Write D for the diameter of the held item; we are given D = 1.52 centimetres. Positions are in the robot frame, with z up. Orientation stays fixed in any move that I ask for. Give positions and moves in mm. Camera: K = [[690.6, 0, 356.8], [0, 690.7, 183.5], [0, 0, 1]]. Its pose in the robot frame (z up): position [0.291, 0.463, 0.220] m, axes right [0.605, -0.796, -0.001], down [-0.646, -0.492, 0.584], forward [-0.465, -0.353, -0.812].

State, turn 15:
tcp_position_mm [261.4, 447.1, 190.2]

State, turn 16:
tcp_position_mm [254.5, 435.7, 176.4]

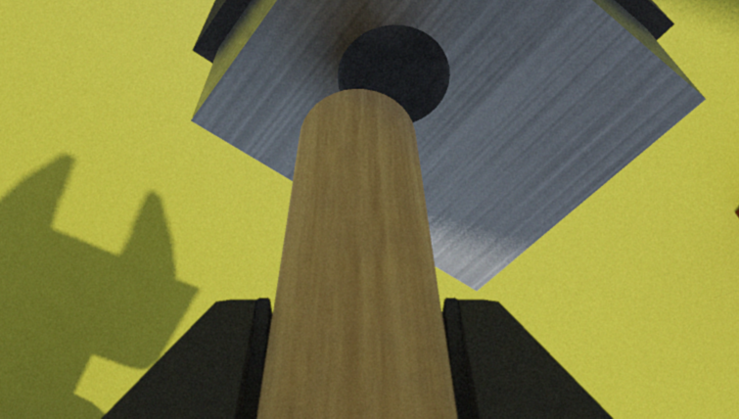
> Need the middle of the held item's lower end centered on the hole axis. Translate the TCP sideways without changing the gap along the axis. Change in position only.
[5.8, -1.9, 0.0]
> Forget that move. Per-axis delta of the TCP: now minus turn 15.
[-6.9, -11.4, -13.8]
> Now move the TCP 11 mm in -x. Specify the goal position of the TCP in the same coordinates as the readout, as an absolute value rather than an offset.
[243.5, 435.7, 176.4]
